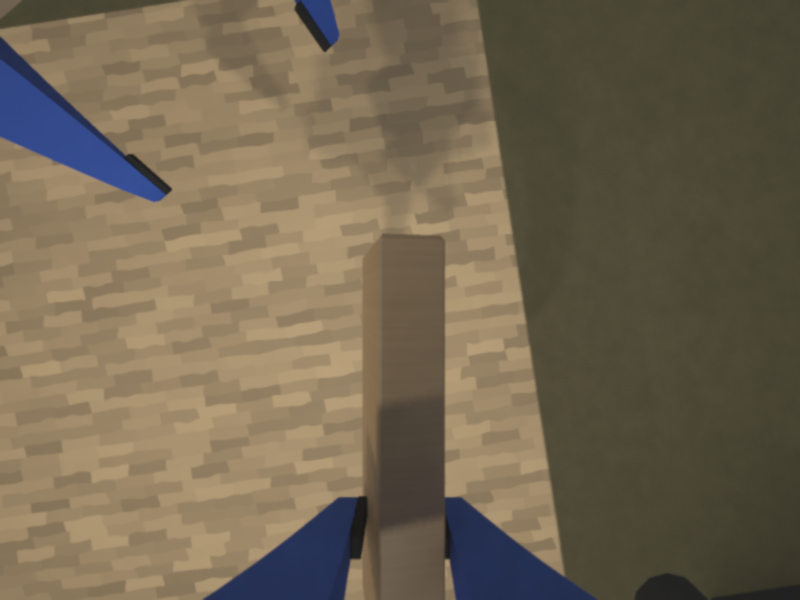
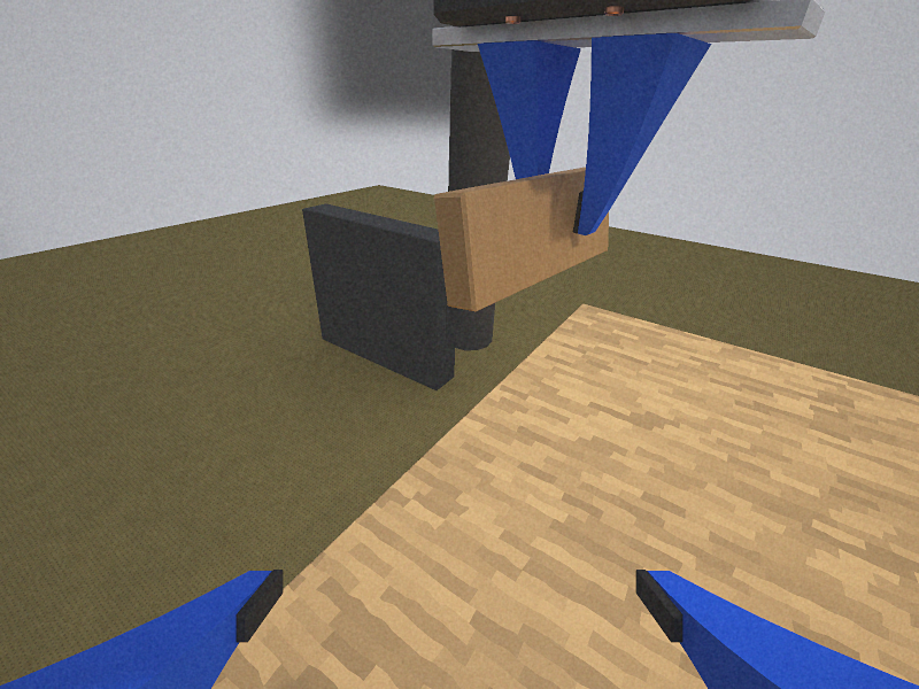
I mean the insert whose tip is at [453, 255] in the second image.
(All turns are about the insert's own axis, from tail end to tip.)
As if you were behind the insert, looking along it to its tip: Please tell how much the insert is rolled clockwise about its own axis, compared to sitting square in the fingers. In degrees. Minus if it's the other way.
+11
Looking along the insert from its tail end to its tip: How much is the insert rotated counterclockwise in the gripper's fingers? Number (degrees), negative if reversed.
-11
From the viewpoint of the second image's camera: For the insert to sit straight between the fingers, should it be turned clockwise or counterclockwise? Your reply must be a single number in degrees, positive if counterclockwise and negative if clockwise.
-11
